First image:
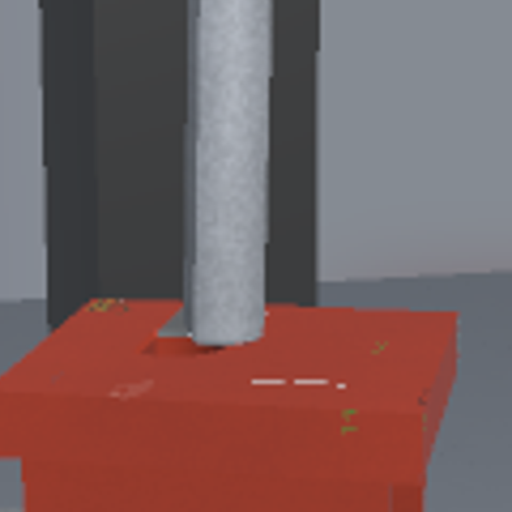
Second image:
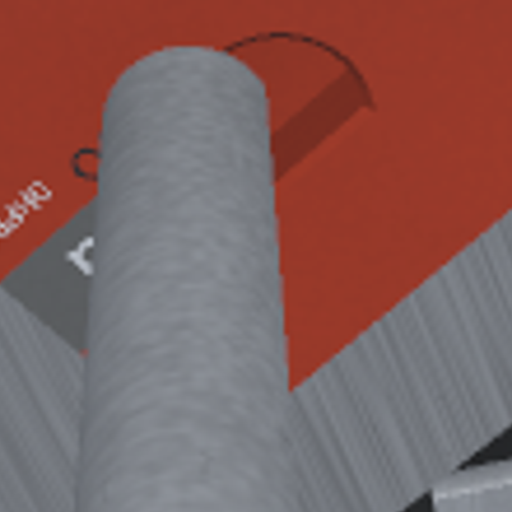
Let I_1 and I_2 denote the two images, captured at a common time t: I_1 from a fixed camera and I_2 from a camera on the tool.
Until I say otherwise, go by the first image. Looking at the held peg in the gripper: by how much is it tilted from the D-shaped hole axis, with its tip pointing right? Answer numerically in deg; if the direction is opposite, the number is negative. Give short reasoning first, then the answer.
Tip at (215, 333)
30 mm back along its center line: (220, 88)
If it were straight, that would be at (213, 88)
The difference has a component of 6.7 px right
At about 8.52 px/mm, that's 6.7 / 8.52 = 0.8 mm
Its rear end leans asin(0.8 / 30) = 2° that way, so its tip points left
=> -2
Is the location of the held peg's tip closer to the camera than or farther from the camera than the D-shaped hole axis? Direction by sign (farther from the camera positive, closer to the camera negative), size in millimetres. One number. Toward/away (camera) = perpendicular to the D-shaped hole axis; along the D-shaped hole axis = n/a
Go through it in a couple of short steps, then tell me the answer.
The first image: tip at (215, 333), D-shaped hole at (174, 343)
The second image: tip at (189, 125), D-shaped hole at (278, 122)
Let g be the gap along the axis, d the offset away from the first image's camera, and s the offset to the right in the first image
s ≈ 4.9 mm
In the first image it looks 1.1 mm out along the axis: 0.97 g + 0.24 d = 1.1
In the second image it looks -5.9 mm across the axis (right is positive): -0.66 d - 0.75 s = -5.9
Solving: g = 0.3 mm, d = 3.4 mm
=> +3.4
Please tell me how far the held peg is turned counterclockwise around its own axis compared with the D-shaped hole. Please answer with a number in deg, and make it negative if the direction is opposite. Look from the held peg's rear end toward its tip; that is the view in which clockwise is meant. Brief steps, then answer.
Across its tip, its midline runs from (178, 334) to (252, 333)
Matched to the D-shaped hole, that would run from (179, 331) to (252, 336)
So it's rolled about 20° counterclockwise
=> +20
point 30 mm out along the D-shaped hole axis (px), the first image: (171, 94)
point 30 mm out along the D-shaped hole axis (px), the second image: (307, 359)
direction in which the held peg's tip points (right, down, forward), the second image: [0.00, -0.46, 0.89]
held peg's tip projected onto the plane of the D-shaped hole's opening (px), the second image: (189, 123)
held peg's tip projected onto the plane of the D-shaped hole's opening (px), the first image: (215, 336)
